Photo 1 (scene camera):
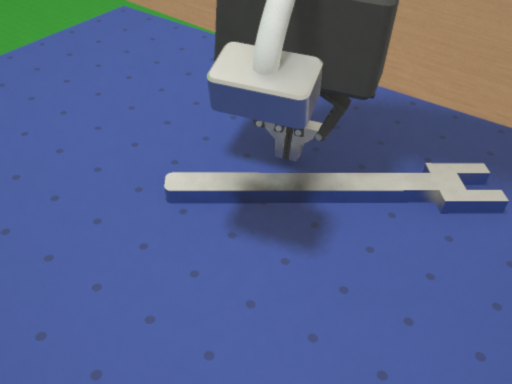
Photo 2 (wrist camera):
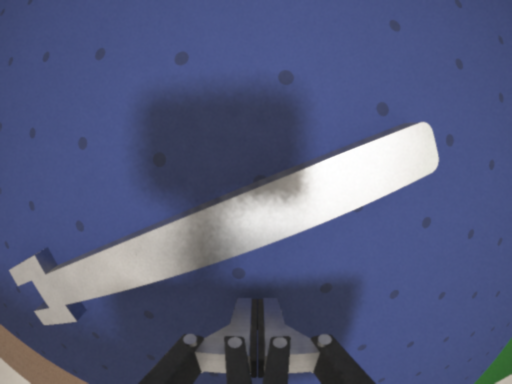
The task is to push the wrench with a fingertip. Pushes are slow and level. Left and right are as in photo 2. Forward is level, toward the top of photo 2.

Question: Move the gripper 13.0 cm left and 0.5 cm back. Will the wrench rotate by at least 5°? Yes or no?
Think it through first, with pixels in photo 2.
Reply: The push goes from (257, 309) to (41, 283).
In photo 2, it goes mostly left.
The center of mass is at (134, 259).
The push's line passes below the center of mass.
Pushing left, below the center of mass, turns it clockwise.
Answer: Yes

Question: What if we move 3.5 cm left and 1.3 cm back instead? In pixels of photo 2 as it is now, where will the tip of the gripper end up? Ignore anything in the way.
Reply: (182, 325)
